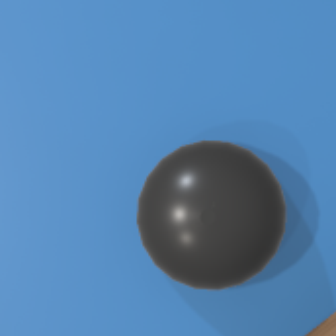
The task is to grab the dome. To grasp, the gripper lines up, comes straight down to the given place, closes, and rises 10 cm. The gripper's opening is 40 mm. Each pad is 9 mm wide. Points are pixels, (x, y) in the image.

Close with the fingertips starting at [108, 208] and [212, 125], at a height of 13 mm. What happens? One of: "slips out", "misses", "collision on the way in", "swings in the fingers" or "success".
slips out
